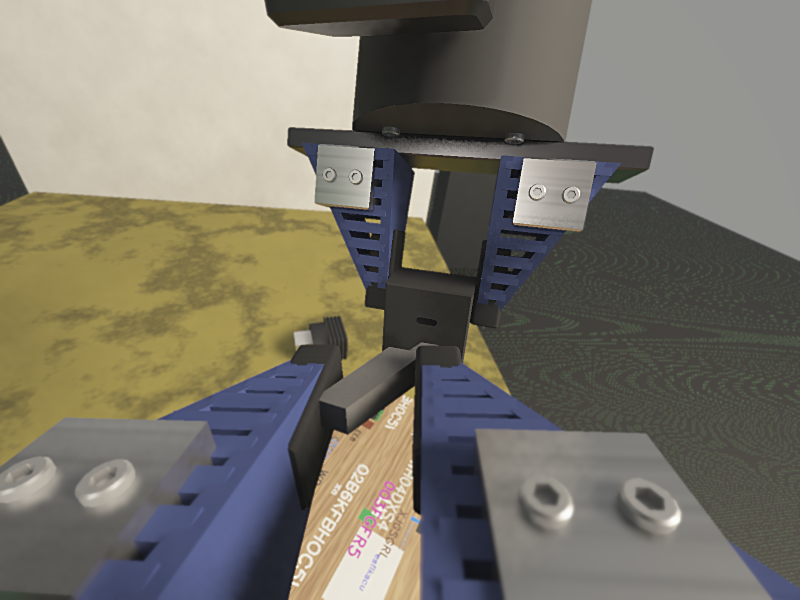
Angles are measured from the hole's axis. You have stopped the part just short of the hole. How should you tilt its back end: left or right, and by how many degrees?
Right, 18°
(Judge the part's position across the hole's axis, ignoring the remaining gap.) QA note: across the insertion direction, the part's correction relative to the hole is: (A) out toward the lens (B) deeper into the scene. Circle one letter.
B
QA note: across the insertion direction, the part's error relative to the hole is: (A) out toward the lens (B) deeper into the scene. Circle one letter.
A
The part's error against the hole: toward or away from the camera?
Toward
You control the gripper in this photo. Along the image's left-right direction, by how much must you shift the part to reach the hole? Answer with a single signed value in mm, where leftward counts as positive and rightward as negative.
+3.3 mm
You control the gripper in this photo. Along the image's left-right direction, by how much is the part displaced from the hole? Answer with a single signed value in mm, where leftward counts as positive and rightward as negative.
-3.3 mm
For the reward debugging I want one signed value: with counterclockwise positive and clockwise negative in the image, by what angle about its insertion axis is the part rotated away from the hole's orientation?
9°
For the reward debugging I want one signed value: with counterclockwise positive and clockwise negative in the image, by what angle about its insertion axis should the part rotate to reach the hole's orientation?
-9°
